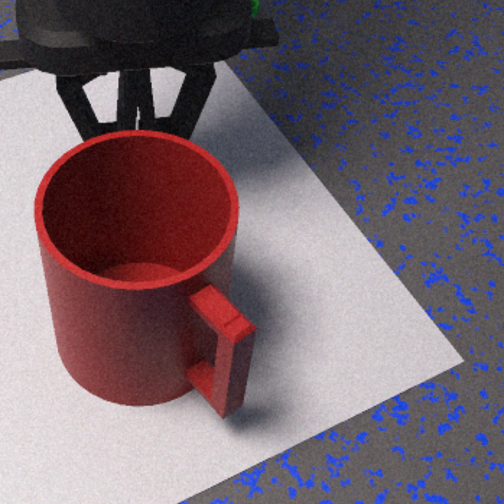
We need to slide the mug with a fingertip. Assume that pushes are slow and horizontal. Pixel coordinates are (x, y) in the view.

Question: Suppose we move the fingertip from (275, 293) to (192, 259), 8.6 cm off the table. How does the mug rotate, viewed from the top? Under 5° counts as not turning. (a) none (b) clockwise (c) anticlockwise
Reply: a
